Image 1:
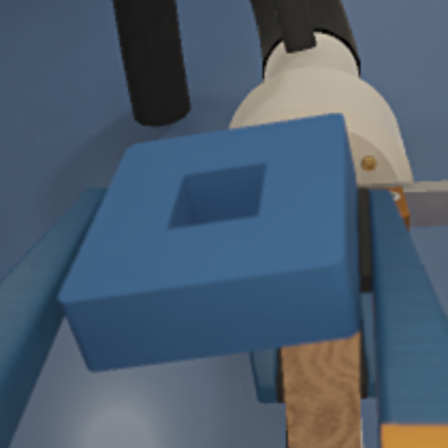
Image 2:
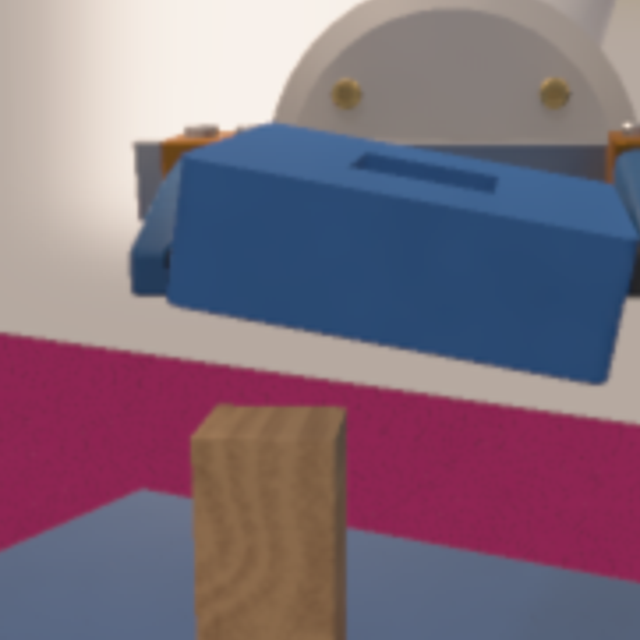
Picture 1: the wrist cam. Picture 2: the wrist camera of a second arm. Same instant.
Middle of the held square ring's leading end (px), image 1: (238, 260)
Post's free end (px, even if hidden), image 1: (318, 284)
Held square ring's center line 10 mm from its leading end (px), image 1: (225, 217)
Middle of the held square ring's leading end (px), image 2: (405, 299)
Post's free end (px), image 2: (272, 422)
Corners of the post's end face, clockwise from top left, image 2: (217, 405), (346, 407), (334, 440), (191, 438)
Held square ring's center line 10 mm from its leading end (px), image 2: (419, 215)
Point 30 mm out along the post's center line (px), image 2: (269, 154)
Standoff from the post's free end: 13.3 mm
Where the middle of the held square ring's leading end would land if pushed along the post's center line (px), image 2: (404, 411)
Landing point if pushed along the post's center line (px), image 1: (243, 312)

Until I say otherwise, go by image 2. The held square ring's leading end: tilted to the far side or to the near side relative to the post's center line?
Far side

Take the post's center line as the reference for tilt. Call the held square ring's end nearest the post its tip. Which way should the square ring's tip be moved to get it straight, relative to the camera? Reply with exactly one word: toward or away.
toward

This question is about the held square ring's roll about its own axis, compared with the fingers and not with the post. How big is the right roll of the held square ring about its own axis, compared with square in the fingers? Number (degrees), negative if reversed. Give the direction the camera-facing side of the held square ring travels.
0

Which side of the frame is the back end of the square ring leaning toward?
Right

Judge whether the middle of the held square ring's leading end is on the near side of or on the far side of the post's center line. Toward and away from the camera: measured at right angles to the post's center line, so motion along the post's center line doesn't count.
Far side

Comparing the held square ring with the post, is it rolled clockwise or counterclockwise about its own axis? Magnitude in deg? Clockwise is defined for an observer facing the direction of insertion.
Clockwise, 3°
